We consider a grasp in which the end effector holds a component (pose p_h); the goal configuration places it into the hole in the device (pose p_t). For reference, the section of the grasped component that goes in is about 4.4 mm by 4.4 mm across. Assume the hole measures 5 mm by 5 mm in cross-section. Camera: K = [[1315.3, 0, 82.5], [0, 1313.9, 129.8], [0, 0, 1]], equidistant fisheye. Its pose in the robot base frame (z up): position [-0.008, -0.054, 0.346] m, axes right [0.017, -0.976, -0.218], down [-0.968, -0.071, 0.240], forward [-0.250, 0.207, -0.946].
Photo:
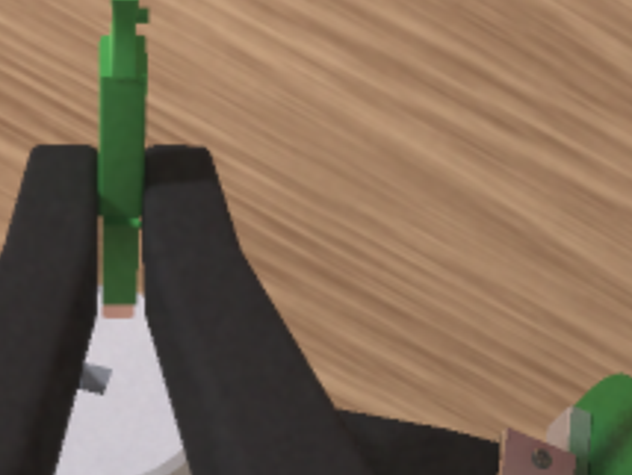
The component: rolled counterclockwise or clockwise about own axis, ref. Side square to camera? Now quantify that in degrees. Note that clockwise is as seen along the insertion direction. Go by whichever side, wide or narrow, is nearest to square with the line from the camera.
Unclear from this view: somewhere between 14° clockwise and 15° counterclockwise. A closer look or another angle would help.
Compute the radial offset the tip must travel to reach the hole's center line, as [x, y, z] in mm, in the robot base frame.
[-1.0, 3.2, 2.4]
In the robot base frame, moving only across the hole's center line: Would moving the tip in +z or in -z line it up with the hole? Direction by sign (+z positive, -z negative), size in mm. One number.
2
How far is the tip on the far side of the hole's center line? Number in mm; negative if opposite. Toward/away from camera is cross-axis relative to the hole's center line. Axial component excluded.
2
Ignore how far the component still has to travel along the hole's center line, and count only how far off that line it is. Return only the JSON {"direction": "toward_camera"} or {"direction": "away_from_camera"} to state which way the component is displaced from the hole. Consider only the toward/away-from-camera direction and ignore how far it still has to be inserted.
{"direction": "away_from_camera"}
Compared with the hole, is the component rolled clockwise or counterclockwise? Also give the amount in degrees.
Hard to tell from this view: probably between 1° counterclockwise and 31° counterclockwise. I'd look again from closer, or from another side.
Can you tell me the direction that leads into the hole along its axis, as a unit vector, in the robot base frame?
[-0.88, 0.08, -0.46]
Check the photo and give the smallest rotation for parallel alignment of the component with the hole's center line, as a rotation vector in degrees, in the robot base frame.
[0, 0, 0]
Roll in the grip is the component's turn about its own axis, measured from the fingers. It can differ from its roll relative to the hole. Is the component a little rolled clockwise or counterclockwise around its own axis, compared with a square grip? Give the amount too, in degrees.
Unclear from this view: probably between 14° clockwise and 16° counterclockwise. I'd look again from closer, or from another side.
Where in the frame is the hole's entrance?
(92, 378)
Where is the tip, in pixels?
(118, 308)
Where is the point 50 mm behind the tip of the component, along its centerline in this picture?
(123, 27)
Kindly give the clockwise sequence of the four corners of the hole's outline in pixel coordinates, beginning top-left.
(80, 361), (113, 369), (103, 395), (70, 387)
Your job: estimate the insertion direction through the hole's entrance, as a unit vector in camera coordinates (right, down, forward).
[0.01, 0.74, 0.67]
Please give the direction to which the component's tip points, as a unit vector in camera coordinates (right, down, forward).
[0.01, 0.74, 0.67]
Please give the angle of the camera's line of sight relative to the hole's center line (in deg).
37°
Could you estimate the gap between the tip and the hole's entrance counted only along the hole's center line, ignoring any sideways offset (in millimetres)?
14 mm
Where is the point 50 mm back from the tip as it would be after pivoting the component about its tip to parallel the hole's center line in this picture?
(123, 27)
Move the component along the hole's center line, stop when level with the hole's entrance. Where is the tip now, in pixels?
(116, 368)
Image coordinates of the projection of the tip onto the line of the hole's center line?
(92, 318)
